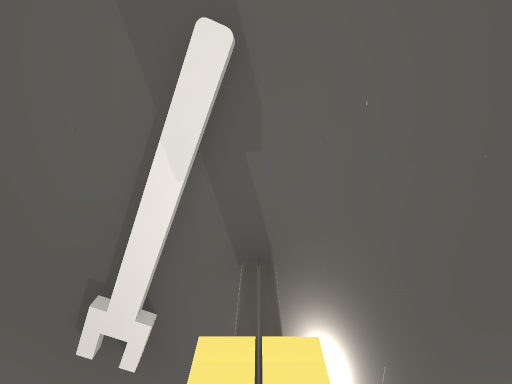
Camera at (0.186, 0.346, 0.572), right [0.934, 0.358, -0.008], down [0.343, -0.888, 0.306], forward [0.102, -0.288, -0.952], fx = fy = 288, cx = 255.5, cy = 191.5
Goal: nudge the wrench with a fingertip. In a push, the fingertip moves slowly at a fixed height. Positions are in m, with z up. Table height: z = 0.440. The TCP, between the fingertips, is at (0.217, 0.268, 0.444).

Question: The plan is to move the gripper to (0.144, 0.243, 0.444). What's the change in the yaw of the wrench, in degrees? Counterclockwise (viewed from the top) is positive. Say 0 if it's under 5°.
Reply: -17

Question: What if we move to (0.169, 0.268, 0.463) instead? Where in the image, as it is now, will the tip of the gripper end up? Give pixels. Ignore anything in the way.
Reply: (156, 263)
